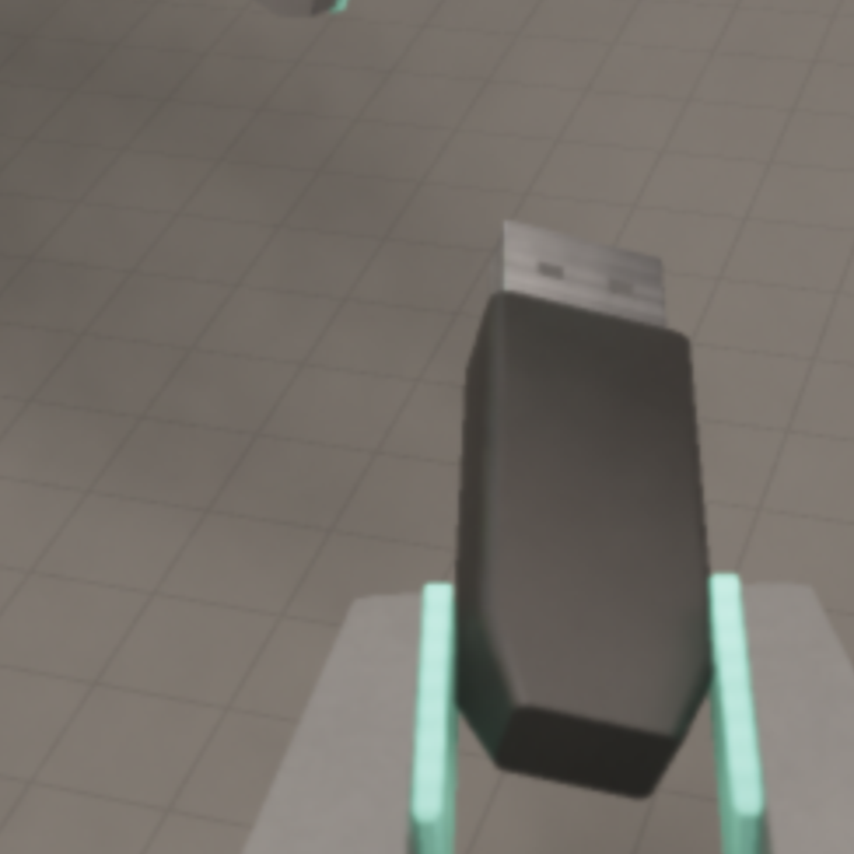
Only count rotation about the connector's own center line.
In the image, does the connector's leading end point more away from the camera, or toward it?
Away
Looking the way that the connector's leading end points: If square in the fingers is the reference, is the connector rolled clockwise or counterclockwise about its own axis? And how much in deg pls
18.3 degrees clockwise
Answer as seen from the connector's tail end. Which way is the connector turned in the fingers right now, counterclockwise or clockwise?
Clockwise
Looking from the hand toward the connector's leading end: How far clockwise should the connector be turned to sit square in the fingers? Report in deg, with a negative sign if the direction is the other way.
-18.3
